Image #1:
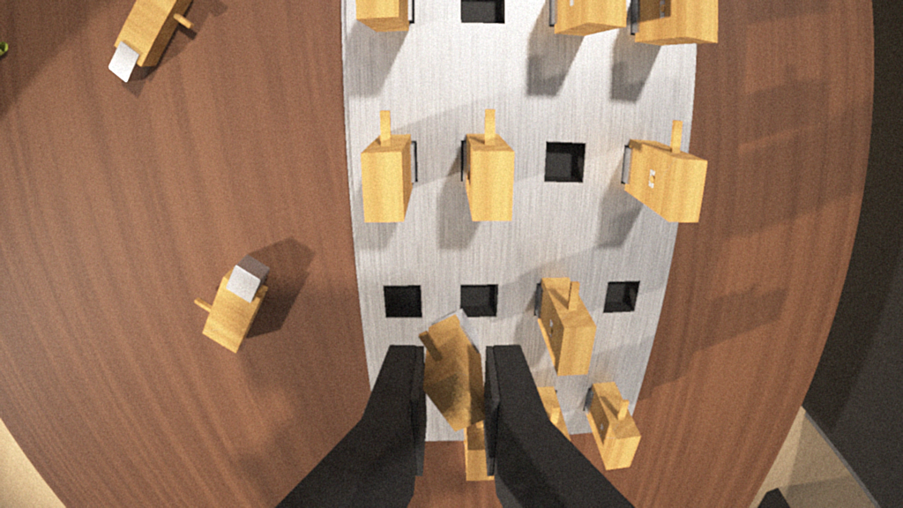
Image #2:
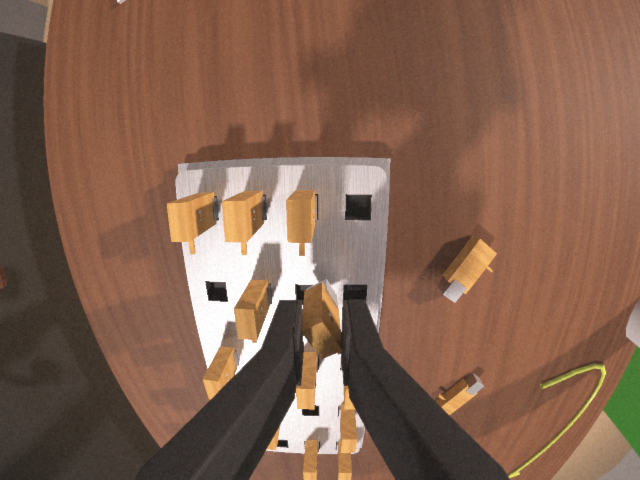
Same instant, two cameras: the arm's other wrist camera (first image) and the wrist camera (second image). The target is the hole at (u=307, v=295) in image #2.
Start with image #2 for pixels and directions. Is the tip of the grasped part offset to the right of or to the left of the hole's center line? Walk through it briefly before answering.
Tip at (322, 291), hole at (307, 295)
Gap along the axis ≈ 6.7 mm
Pushed straight in, it lands at (322, 285)
Its miss has a component of 14.2 px to the right
Scale that way ≈ 2.1 px/mm
Offset = 14.2 / 2.1 = 6.8 mm
Final answer: right

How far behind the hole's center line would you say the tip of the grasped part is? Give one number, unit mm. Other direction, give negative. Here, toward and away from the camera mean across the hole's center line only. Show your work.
Image #2: tip at (322, 291), hole at (307, 295)
Image #1: tip at (455, 328), hole at (478, 301)
Let g be the gap along the axis, d the offset away from image #2's camera, and s the offset to the right in image #2
s ≈ 6.8 mm
In image #2 it looks -2.6 mm out along the axis: 0.47 g + 0.88 d - 0.05 s = -2.6
In image #1 it looks 7.0 mm out along the axis: 0.49 g - 0.84 d - 0.22 s = 7.0
Solving: g = 6.8 mm, d = -6.2 mm
Final answer: -6.2

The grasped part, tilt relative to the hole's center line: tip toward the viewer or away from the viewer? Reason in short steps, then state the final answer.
If it were straight, the grasped part would be seen about 27° from end-on
It's seen about 30° from end-on
Its tail end leans 30 - 27 = 3° away from the viewer, so its tip points toward the viewer
Final answer: toward

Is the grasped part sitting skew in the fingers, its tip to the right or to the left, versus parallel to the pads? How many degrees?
0°

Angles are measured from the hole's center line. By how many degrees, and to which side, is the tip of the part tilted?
2° to the left

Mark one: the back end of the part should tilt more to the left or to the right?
left

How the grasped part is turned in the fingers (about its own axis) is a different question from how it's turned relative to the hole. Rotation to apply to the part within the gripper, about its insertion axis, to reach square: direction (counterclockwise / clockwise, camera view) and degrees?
clockwise, 29°

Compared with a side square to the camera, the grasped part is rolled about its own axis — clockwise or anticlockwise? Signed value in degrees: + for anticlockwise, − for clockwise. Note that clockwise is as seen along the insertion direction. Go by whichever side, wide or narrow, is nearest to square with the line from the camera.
+29

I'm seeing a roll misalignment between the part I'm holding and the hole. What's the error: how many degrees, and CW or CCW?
29° CCW

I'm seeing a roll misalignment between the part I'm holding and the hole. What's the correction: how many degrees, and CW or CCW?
29° CW
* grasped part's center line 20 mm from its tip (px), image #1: (455, 366)
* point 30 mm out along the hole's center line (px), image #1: (487, 360)
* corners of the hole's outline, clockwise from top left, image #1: (460, 284), (498, 284), (496, 316), (460, 317)
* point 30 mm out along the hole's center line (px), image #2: (301, 330)
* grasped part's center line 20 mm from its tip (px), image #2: (322, 316)
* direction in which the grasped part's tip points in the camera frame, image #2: [0.01, -0.34, 0.94]
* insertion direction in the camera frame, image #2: [0.03, -0.29, 0.96]
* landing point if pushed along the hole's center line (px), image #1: (454, 316)
